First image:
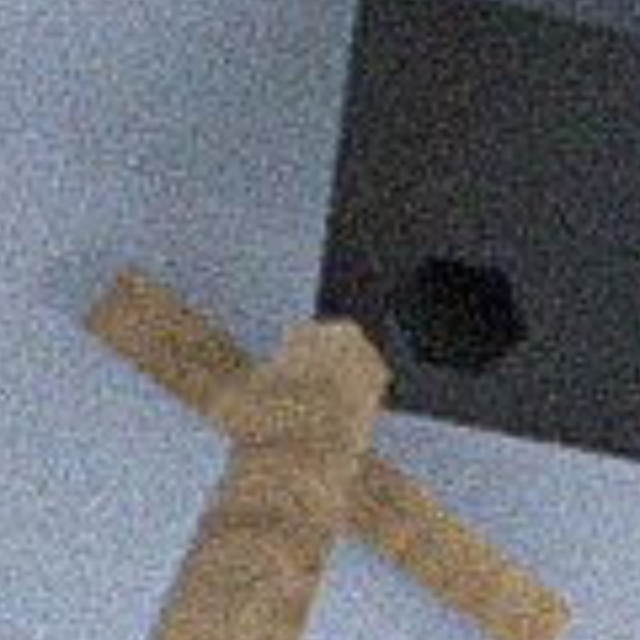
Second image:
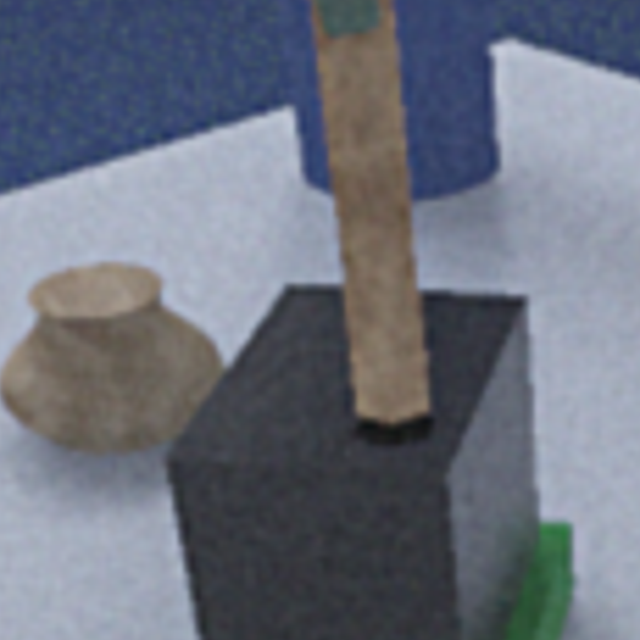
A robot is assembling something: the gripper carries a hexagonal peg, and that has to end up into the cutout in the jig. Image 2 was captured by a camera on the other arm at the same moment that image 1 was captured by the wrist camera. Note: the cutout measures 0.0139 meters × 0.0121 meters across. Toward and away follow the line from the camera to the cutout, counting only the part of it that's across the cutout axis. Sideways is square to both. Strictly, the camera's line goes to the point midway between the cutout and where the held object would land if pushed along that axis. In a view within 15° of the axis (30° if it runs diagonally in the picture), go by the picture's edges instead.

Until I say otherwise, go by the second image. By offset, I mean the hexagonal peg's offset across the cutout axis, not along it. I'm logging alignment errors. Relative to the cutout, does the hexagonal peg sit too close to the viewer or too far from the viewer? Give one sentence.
It sits too close to the viewer.
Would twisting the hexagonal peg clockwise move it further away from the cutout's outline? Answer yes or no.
No
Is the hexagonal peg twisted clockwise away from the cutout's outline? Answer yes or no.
No
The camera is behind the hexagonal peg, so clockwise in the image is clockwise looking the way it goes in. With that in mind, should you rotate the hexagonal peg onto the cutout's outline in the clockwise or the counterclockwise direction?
Rotate it in the clockwise direction.
